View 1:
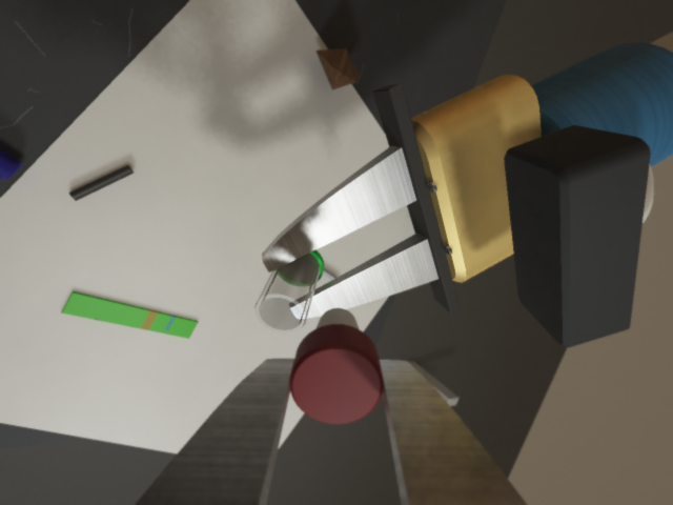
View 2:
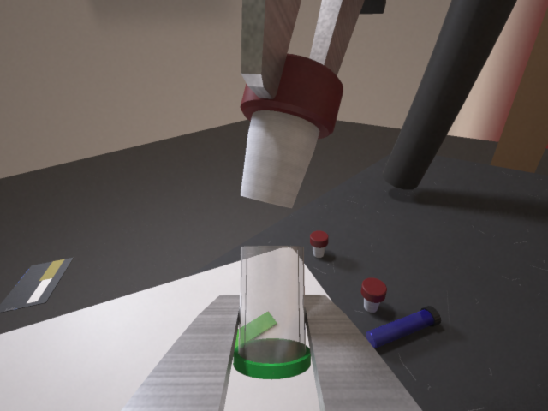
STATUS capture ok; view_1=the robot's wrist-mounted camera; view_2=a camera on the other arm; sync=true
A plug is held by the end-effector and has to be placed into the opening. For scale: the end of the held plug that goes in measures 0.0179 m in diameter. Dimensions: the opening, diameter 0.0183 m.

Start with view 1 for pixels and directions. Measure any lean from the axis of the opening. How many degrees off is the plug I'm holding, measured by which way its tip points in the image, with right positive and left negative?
-2°

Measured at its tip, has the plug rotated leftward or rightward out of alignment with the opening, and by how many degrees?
Leftward, 2°

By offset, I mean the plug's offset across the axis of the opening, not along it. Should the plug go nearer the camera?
No

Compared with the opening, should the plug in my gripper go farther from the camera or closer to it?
It should go farther from the camera.

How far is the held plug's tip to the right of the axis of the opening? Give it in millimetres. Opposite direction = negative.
22.4

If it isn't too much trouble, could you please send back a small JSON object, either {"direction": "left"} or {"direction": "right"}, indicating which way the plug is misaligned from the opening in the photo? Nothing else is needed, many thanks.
{"direction": "right"}

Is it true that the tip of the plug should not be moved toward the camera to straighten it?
No

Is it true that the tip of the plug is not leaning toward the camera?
Yes
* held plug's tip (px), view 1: x=337, y=325
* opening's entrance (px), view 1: x=280, y=314
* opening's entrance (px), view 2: x=272, y=246
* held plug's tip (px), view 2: x=266, y=201
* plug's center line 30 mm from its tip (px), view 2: x=294, y=91
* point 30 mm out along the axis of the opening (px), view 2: x=272, y=166
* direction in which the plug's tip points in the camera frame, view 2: [-0.24, 0.97, 0.00]
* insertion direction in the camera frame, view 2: [0.00, 0.98, -0.21]
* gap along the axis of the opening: 10.9 mm
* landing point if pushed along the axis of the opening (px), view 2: x=265, y=243
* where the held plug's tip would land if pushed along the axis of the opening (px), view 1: x=341, y=304

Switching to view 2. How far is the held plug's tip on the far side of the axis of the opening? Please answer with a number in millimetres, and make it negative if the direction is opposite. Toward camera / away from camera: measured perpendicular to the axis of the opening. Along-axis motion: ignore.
-26.3
